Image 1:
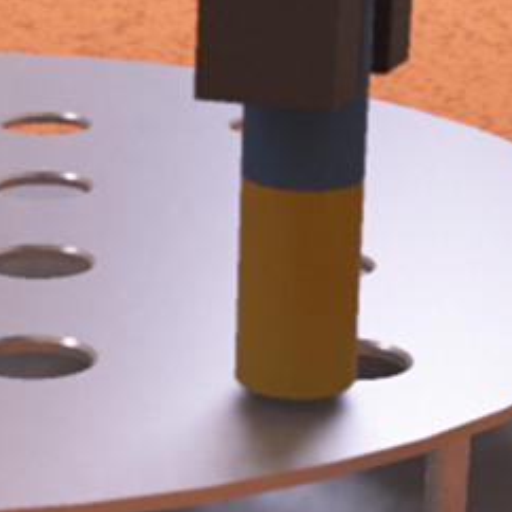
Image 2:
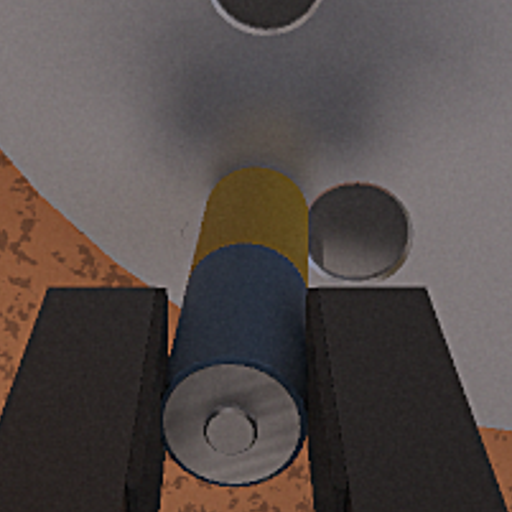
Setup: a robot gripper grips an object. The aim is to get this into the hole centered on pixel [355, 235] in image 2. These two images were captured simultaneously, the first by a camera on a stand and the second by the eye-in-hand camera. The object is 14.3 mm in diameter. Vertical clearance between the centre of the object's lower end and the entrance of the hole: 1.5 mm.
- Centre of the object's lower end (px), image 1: (294, 380)
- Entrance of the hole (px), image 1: (349, 358)
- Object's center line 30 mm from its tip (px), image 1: (304, 131)
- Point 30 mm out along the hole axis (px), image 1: (359, 120)
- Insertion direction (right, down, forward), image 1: [-0.02, 0.95, 0.31]
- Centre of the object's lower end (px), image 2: (256, 214)
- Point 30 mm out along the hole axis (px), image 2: (366, 344)
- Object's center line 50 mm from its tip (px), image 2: (231, 425)
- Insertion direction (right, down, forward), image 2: [0.07, -0.29, 0.95]
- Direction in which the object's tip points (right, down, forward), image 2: [0.07, -0.29, 0.95]
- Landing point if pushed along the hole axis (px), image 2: (257, 210)
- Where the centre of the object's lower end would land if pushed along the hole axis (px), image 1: (294, 392)
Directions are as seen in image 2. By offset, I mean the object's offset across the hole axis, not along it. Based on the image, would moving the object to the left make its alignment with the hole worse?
Yes
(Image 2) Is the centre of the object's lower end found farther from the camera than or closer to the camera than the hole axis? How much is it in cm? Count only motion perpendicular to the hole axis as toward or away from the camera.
Closer, 0.4 cm
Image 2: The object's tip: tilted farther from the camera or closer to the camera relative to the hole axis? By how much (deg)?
0.0°
